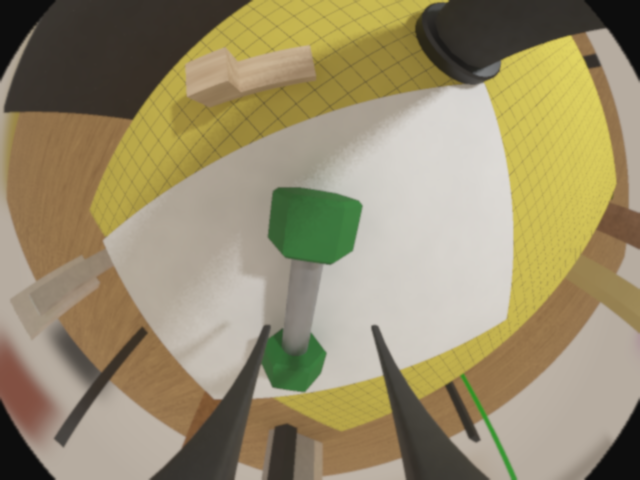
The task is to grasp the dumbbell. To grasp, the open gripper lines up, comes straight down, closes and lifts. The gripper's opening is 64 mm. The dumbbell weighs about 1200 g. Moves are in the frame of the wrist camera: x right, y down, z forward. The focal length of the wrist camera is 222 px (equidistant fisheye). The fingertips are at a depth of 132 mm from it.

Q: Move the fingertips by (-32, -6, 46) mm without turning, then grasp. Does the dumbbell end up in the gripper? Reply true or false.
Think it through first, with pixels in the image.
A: Open fingertips: (245, 297) and (320, 300)
Their height above the table: 23 mm
Way in: clear.
The fingers overlap it by 16 mm from their tips.
Width at the pads: 24 mm
Once gripped, the pads press on it about 5° from head-on.
Weight: about 1200 g
Center of mass: (300, 305), 2 mm horizontally from the middle of where it's gripped
The pads can hold that.
Answer: true

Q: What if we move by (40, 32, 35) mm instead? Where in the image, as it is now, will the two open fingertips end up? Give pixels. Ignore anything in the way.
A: (329, 347) and (404, 342)

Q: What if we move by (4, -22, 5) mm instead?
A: (277, 292) and (376, 292)

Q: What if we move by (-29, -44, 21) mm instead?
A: (237, 255) and (325, 256)

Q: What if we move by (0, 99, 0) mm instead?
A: (281, 429) and (360, 429)
